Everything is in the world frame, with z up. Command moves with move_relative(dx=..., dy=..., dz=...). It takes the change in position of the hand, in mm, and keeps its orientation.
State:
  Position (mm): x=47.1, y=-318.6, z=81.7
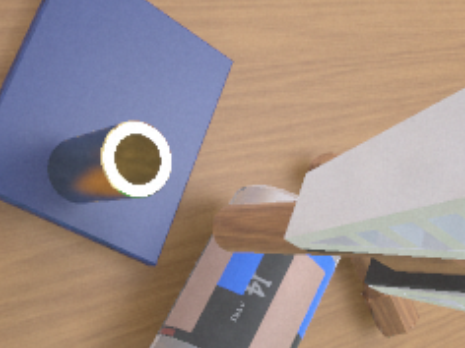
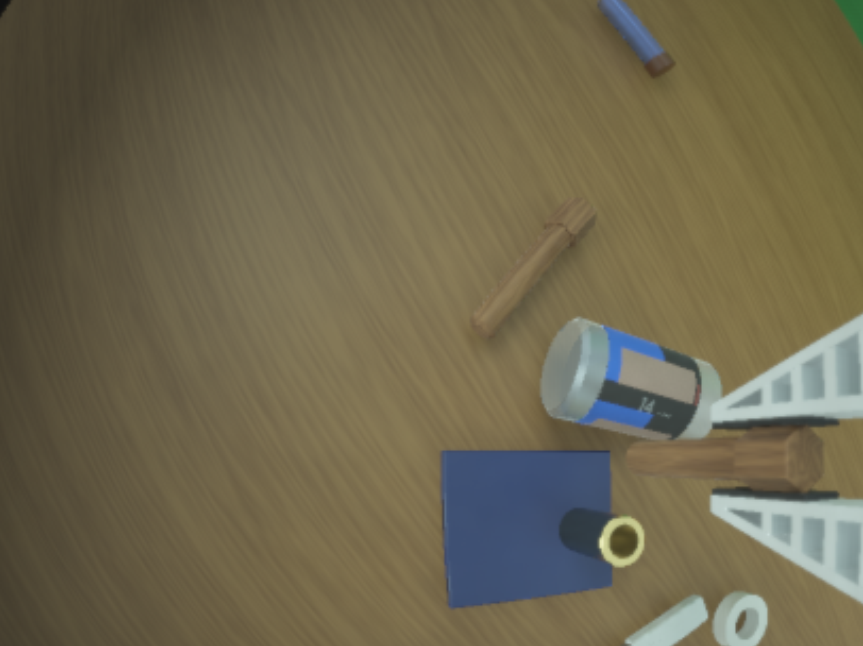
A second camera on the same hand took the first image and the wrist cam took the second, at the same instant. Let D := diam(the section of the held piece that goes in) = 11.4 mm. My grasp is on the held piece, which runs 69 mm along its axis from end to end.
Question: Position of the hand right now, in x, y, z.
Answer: x=47.1, y=-318.6, z=81.7
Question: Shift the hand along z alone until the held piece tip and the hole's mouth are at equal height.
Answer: move_relative(dx=0.0, dy=0.0, dz=-1.5)
